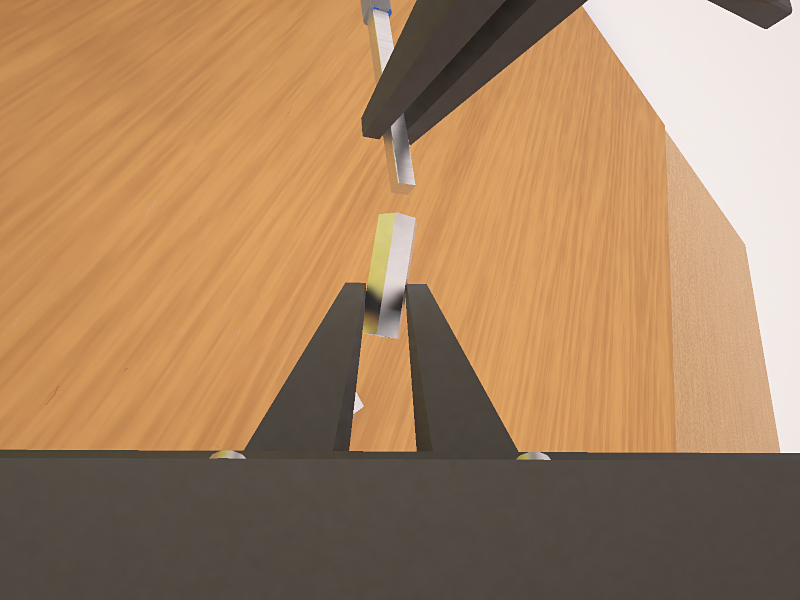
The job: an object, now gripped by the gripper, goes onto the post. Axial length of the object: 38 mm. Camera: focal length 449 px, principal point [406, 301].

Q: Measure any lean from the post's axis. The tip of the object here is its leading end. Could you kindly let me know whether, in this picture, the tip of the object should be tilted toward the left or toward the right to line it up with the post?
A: The tip should be tilted toward the left.

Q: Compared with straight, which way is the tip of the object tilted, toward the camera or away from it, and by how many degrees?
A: Toward the camera, 8.5°

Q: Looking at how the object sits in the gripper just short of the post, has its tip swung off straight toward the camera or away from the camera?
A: Its tip has swung 8.5° toward the camera.

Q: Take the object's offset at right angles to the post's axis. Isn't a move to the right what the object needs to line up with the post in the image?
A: Yes

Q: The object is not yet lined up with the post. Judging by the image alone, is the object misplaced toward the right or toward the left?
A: Toward the left

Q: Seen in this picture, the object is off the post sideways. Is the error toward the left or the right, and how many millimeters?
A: Toward the left, 2.9 mm

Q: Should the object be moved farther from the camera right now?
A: Yes

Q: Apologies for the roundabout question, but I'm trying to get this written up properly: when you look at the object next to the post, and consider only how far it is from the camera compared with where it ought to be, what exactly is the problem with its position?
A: It's too close to the camera

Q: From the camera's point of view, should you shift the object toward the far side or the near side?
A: The far side
